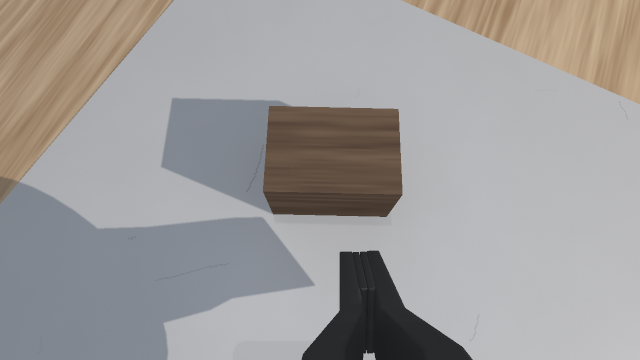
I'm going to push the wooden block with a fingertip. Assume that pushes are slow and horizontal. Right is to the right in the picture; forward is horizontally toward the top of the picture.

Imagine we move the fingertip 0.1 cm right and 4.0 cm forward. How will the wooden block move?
It slides, and turns counterclockwise by about 25° (seen from above).

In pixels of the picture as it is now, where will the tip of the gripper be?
(359, 168)

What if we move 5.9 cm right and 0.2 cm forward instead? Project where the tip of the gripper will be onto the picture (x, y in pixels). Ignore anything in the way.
(534, 273)
